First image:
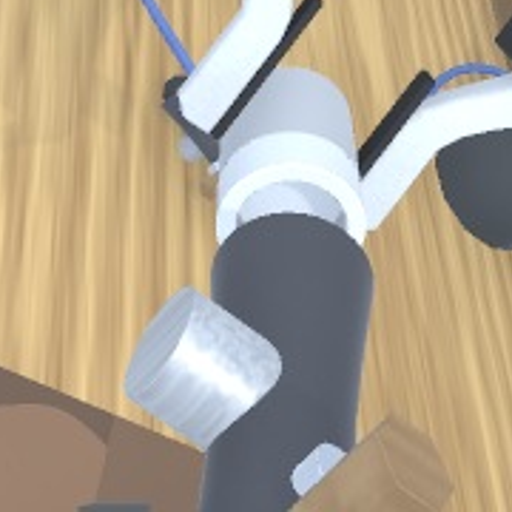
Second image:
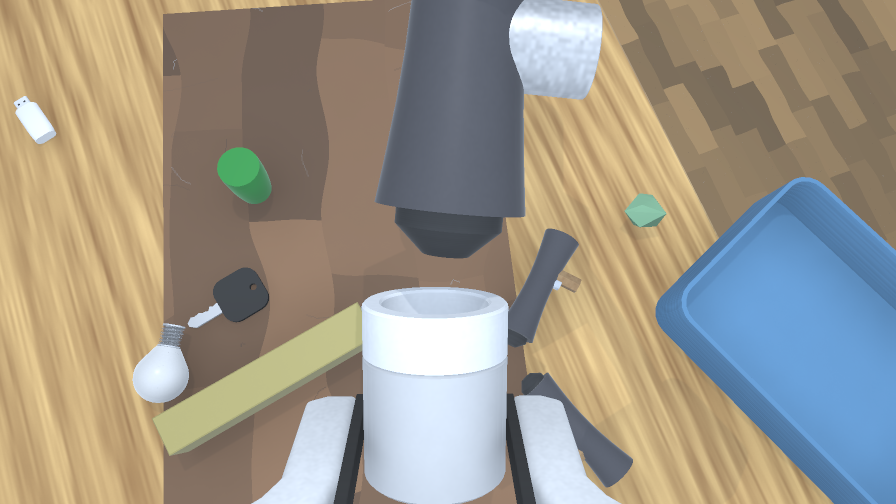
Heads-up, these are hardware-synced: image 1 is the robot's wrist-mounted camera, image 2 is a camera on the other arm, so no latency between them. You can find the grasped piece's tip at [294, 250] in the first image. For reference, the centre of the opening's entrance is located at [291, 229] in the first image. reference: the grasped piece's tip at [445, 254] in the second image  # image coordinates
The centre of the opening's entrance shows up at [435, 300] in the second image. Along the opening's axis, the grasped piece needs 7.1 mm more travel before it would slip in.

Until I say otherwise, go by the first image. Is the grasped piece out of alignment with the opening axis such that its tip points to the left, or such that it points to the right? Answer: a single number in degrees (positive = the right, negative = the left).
4.3
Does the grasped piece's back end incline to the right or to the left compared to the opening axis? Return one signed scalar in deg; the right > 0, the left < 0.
-4.3
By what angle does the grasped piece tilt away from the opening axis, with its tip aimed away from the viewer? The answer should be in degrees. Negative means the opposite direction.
3.2
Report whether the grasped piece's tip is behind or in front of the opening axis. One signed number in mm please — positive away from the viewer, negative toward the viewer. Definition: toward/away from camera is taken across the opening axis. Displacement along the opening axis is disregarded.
-2.5
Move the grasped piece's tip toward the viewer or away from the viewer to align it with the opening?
Away
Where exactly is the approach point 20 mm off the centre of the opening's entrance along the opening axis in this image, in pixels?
[296, 340]
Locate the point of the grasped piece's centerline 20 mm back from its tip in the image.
[286, 363]
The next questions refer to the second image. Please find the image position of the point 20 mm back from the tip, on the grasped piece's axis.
[459, 108]
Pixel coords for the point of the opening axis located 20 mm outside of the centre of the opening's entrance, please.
[435, 160]
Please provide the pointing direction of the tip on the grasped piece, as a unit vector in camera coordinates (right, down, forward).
[-0.10, 0.99, 0.13]
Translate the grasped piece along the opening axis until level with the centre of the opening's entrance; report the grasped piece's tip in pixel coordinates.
[445, 304]
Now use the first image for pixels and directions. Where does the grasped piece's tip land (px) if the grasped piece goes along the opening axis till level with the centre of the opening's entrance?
[292, 214]
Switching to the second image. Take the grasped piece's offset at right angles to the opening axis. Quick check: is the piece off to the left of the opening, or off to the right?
It's off to the right.
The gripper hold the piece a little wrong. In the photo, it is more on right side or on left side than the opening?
Right side
